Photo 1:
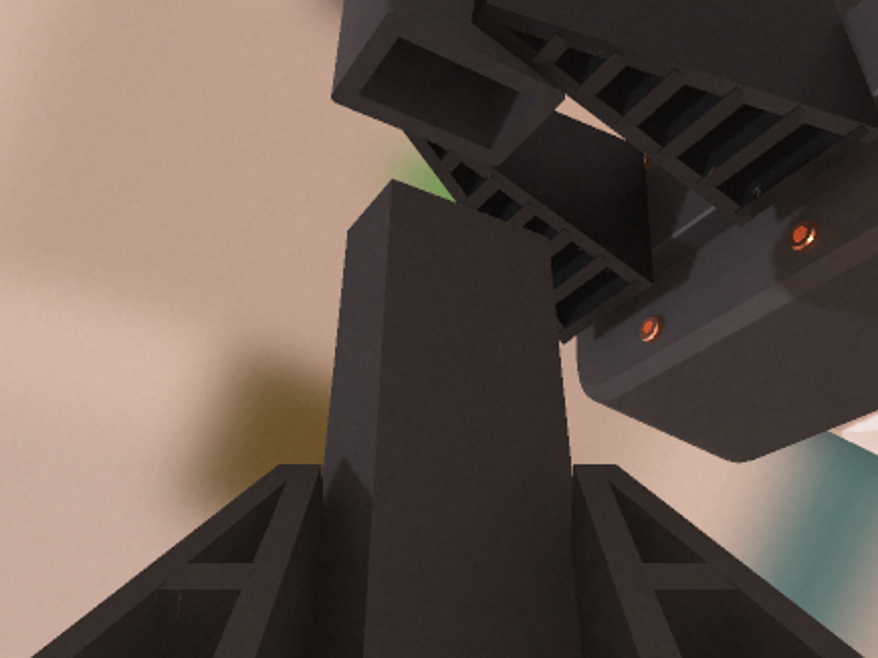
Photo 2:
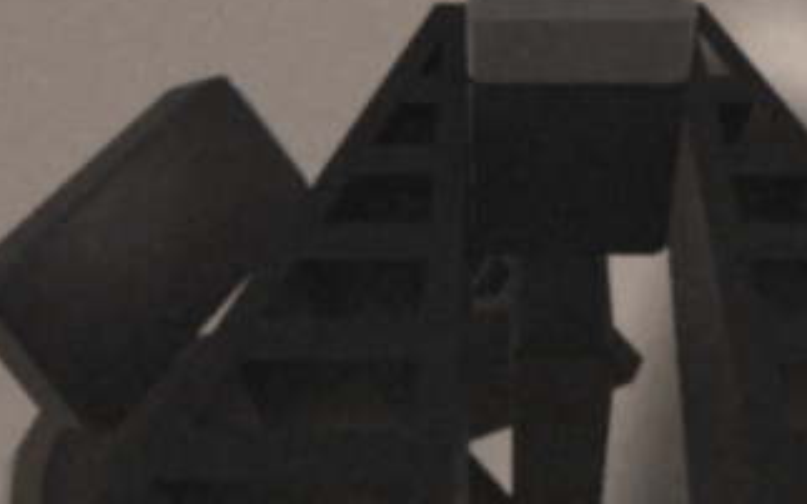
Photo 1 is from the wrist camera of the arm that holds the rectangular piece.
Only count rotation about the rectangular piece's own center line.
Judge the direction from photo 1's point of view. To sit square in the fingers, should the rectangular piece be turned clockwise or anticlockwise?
Anticlockwise
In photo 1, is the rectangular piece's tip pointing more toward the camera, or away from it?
Away
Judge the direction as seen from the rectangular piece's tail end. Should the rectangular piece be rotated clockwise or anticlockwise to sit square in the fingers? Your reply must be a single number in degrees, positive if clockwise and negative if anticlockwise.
-31
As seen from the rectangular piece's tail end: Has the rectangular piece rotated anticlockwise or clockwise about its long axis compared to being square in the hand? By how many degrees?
Clockwise, 31°
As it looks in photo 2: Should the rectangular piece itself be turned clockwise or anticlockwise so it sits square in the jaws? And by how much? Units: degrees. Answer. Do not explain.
Clockwise, 31°
